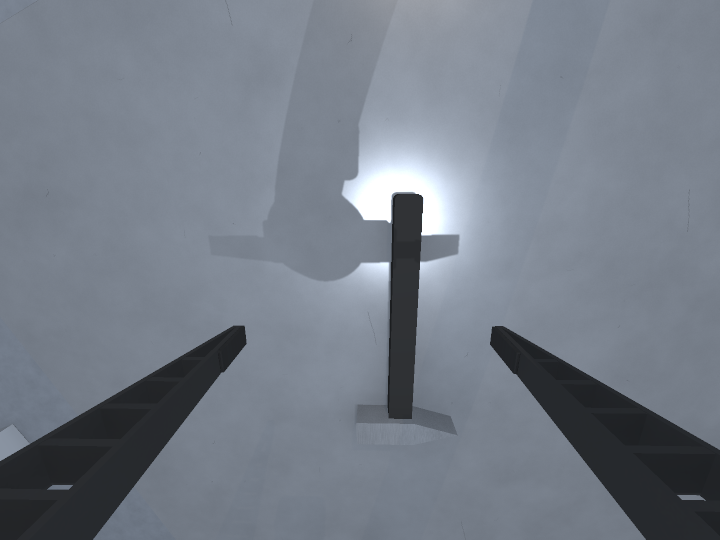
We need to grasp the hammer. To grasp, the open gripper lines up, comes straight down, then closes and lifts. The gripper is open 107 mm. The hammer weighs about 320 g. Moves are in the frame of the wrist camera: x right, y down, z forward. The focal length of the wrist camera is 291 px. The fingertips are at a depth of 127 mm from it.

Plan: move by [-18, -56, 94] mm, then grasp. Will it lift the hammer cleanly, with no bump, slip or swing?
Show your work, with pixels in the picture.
Open fingertips: [270, 233] and [410, 233]
Their height above the table: 12 mm
Way in: a finger hits the hammer at [411, 239].
Answer: No
